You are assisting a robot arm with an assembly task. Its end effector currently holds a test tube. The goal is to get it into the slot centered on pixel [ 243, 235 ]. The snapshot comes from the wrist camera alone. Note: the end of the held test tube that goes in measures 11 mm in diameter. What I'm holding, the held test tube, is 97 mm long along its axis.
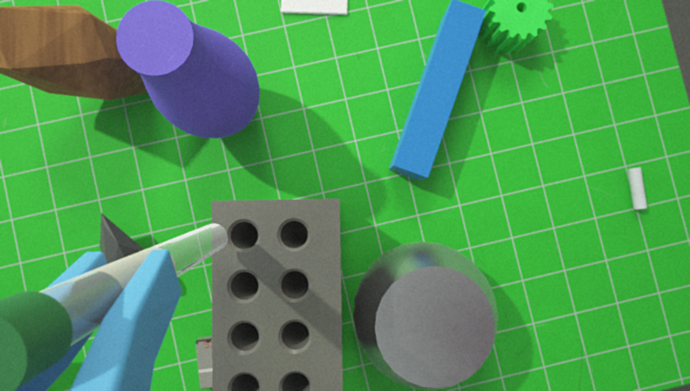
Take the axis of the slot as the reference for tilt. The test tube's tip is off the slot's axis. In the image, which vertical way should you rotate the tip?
Down
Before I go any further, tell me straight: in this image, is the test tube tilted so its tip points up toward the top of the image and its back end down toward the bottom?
Yes
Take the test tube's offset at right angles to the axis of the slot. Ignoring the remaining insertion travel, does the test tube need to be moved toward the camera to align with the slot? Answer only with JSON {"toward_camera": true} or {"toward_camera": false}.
{"toward_camera": true}
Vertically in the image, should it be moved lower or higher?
Lower
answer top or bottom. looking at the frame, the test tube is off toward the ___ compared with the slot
top
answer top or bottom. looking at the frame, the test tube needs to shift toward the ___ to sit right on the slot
bottom
